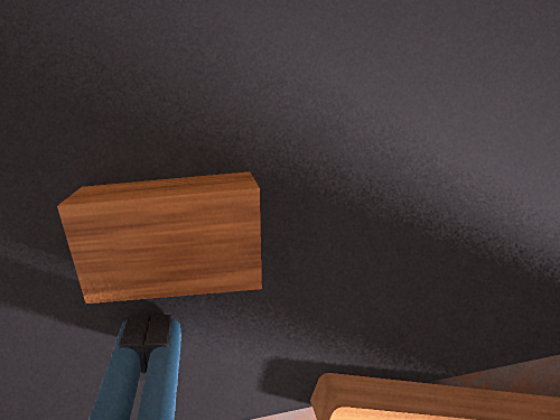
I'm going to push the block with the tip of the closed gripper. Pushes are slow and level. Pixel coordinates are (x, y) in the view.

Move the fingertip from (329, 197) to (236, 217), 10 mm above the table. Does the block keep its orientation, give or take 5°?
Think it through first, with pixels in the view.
In the view, it goes mostly left.
The center of mass is at (169, 236).
The push's line passes through the center of mass.
Pushing left, through the center of mass, slides it with almost no turn.
Answer: Yes
